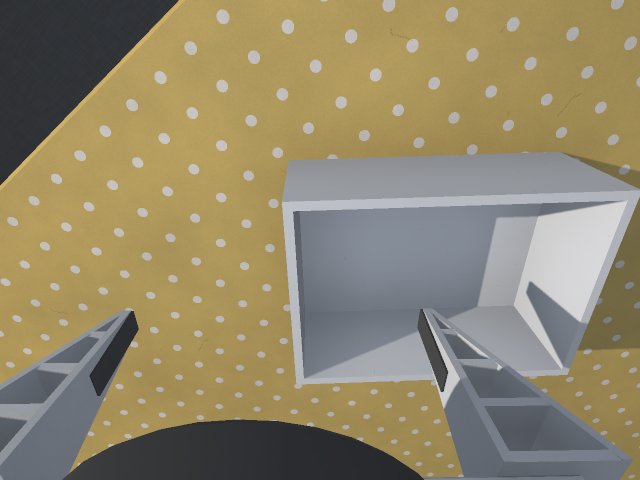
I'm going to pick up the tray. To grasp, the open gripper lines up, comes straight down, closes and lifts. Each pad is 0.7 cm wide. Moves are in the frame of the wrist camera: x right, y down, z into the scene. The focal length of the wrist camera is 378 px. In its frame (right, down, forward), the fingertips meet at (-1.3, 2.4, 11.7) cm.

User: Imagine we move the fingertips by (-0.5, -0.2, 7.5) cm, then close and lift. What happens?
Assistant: It's held firmly, and lifts cleanly.

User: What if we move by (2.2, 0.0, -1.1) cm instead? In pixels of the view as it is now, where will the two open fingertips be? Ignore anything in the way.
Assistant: (196, 328) and (507, 326)

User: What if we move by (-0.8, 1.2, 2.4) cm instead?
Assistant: (144, 337) and (379, 335)

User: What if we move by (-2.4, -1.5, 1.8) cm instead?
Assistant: (94, 267) and (339, 266)

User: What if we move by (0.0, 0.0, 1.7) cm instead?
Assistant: (159, 309) and (406, 308)

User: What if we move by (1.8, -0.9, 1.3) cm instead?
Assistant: (208, 284) and (460, 282)

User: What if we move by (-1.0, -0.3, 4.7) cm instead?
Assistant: (166, 288) and (367, 287)

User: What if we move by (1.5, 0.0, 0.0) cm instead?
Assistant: (186, 320) and (467, 317)

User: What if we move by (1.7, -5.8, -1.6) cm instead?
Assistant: (171, 114) and (497, 116)
